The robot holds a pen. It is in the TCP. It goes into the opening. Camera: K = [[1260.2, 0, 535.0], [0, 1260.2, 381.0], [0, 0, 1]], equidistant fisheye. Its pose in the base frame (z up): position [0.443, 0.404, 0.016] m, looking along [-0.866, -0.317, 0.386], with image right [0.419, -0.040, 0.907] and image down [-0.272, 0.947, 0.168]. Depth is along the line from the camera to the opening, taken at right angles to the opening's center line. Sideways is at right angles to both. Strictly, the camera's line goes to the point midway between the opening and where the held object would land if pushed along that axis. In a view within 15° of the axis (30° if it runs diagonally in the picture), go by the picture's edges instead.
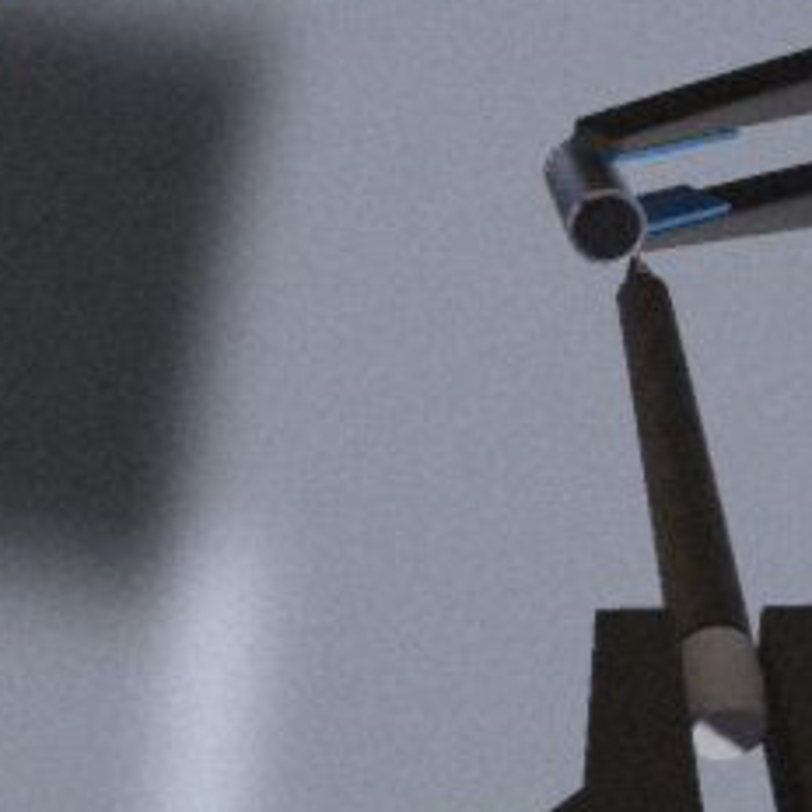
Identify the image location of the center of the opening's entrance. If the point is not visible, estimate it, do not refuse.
(607, 228)
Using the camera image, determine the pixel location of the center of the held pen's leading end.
(634, 253)
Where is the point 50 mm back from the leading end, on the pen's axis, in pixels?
(660, 379)
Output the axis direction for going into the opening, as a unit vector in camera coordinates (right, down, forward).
[-0.12, -0.46, 0.88]
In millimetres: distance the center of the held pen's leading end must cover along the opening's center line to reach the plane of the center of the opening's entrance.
7.4 mm
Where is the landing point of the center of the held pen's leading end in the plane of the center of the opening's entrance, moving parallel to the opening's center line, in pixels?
(626, 239)
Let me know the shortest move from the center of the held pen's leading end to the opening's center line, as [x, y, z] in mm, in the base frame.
[0.3, -1.2, -4.4]
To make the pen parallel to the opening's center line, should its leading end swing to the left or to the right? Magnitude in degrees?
Left, 6 degrees
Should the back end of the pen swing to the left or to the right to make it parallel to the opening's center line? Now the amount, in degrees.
Right, 6 degrees
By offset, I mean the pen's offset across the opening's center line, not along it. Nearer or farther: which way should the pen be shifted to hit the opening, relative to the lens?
Nearer
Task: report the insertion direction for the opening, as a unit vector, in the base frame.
[-0.69, -0.71, 0.15]
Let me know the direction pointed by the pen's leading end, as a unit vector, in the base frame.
[-0.64, -0.73, 0.25]
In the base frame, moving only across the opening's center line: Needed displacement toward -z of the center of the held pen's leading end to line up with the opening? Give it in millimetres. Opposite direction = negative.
4.4
